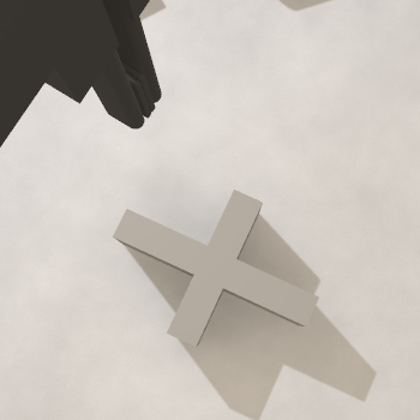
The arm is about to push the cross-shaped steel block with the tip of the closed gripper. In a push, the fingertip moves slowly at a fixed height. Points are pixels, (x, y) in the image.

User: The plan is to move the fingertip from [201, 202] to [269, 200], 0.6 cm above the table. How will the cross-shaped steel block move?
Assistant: It slides, and turns clockwise by about 20° (seen from above).
